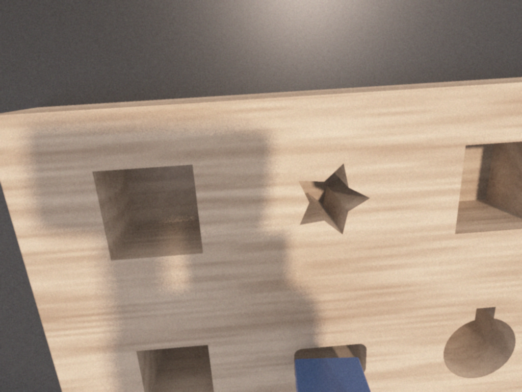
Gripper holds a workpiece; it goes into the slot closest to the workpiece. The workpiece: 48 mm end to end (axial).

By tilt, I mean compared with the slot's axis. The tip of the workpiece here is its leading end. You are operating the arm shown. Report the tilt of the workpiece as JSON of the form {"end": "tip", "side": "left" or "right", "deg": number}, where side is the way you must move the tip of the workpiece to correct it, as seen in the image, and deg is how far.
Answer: {"end": "tip", "side": "left", "deg": 2.8}

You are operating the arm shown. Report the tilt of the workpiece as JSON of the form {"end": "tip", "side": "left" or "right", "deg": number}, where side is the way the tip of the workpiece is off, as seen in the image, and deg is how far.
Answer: {"end": "tip", "side": "right", "deg": 2.8}

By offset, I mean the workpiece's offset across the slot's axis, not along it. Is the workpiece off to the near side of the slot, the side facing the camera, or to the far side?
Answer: near

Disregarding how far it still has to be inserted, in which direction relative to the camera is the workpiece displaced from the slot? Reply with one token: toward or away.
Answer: toward

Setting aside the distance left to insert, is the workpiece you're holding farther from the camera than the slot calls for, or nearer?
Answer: Nearer

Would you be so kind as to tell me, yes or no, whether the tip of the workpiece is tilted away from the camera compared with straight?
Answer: Yes

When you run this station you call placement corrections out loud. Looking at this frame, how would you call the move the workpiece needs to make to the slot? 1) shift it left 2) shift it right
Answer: 2

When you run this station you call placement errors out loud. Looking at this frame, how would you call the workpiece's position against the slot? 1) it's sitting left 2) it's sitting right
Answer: 1
